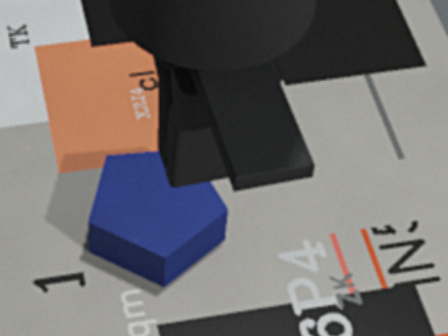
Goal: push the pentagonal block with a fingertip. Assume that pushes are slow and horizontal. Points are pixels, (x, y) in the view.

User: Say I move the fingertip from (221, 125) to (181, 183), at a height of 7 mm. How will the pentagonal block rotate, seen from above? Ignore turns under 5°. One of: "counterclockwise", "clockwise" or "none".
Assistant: none
